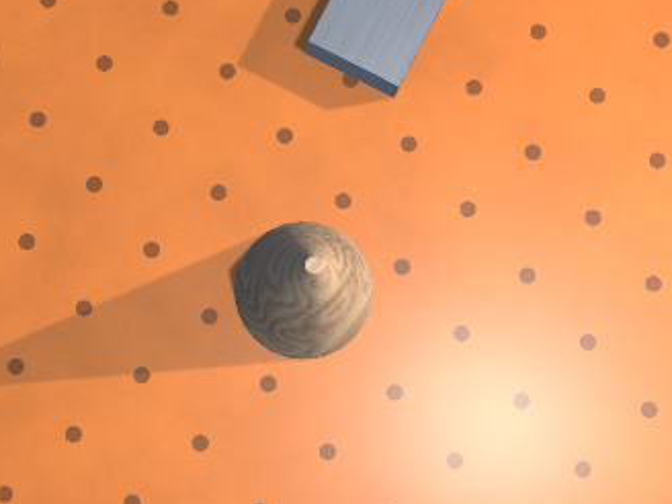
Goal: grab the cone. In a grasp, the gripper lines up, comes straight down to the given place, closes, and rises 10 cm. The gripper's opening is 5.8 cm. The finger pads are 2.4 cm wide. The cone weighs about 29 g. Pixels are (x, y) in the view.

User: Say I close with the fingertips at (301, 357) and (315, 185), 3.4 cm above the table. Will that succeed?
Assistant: Yes.
